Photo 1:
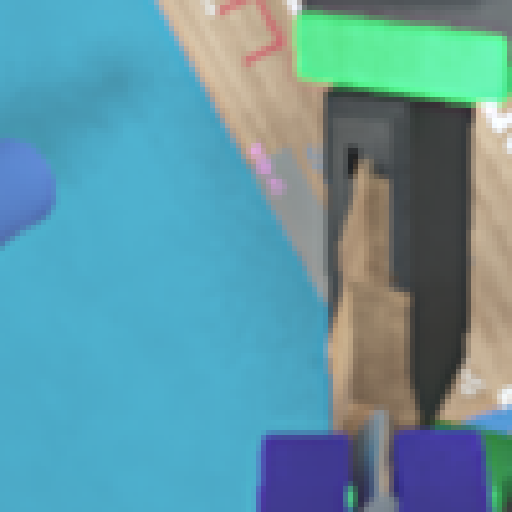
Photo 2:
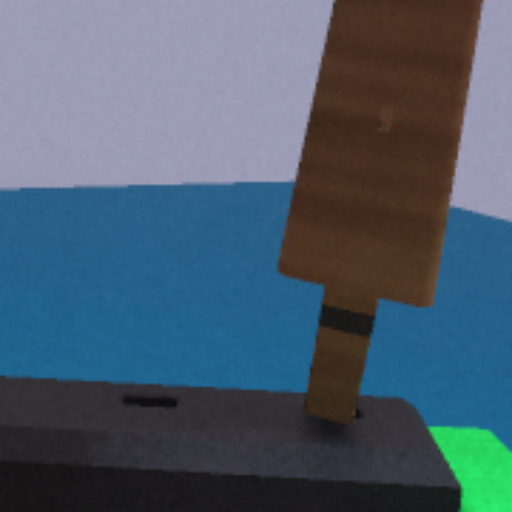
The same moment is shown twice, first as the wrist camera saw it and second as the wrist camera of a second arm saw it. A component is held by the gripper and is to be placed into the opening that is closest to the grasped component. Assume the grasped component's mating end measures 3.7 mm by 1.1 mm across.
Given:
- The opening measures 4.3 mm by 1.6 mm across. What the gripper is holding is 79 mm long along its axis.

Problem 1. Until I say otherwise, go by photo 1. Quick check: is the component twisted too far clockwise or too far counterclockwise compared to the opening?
clockwise
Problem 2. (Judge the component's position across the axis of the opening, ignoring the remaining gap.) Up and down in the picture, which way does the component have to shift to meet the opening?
Up
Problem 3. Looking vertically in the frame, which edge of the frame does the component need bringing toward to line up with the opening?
The top edge
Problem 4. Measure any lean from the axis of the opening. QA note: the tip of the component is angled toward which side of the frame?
Left
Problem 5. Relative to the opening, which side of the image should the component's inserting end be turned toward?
Right
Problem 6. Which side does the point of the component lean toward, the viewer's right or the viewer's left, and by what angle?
The viewer's left, 17°
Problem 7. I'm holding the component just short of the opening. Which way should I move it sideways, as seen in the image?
Left.
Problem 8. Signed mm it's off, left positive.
-1.5 mm
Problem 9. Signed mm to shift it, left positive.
1.5 mm
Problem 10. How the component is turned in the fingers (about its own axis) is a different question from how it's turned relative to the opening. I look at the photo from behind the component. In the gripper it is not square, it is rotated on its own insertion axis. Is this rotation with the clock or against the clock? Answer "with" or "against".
with
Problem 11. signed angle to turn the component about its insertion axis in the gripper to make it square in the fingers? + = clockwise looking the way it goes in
-16°
